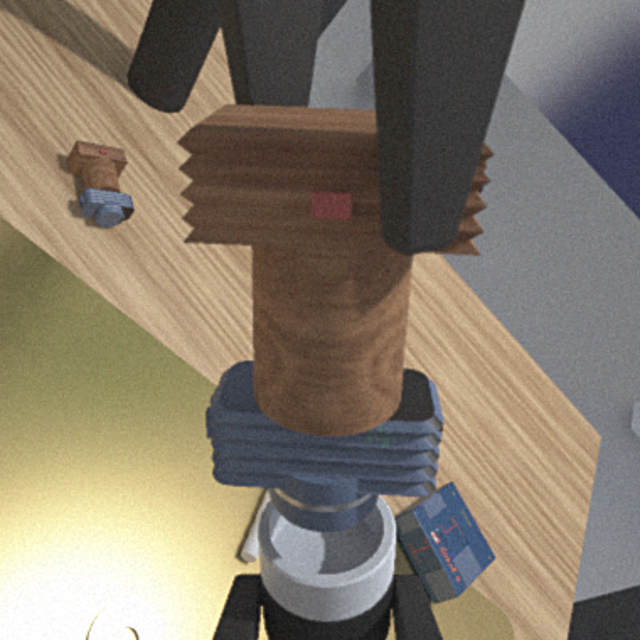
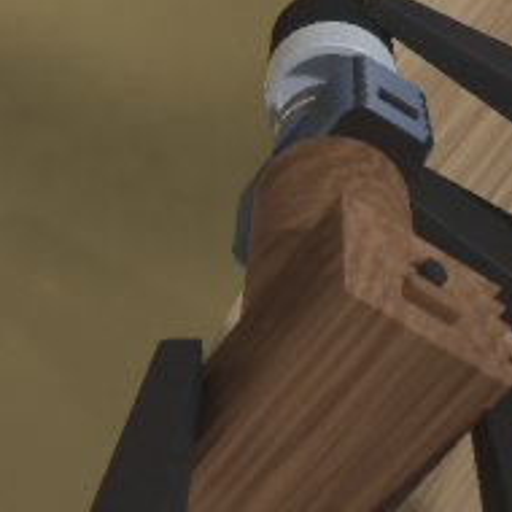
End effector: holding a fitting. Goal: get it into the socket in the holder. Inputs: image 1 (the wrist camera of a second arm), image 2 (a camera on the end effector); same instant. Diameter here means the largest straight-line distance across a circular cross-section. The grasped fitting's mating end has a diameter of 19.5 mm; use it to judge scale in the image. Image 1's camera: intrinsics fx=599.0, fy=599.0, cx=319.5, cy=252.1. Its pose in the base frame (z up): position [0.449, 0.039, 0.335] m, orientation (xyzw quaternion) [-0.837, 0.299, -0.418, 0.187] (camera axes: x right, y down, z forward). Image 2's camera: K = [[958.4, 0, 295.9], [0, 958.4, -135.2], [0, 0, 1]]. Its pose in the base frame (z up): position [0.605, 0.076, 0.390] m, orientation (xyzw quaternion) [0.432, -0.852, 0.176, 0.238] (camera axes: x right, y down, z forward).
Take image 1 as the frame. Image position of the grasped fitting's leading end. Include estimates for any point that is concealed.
(323, 490)
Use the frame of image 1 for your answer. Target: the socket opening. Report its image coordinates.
(326, 523)
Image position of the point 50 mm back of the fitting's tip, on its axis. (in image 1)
(333, 222)
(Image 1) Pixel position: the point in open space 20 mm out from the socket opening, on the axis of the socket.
(326, 435)
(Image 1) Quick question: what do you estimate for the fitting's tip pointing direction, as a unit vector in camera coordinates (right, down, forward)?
[-0.03, 0.93, 0.37]
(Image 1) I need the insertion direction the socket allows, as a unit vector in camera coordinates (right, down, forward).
[0.01, 0.92, 0.39]
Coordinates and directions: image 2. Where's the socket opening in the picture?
(332, 104)
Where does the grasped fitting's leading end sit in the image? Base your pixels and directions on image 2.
(330, 130)
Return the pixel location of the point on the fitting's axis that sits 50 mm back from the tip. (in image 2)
(332, 344)
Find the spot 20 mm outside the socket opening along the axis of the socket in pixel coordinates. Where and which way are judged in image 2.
(333, 171)
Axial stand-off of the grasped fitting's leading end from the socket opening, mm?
7.7 mm
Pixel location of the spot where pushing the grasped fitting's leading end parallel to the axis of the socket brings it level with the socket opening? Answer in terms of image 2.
(329, 106)
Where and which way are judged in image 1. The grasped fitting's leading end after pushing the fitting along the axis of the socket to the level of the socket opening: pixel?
(323, 523)
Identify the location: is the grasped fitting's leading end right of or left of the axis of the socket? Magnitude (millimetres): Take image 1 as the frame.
Left, 0.5 mm
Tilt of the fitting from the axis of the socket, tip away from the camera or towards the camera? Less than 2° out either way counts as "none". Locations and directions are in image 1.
none
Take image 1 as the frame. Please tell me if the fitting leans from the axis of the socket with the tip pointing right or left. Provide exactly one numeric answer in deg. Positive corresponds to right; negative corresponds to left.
-1.9
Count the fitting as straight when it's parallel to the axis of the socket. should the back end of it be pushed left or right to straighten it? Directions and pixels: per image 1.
left
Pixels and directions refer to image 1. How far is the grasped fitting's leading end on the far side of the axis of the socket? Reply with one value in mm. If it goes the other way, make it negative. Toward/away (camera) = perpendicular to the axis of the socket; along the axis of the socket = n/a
0.2
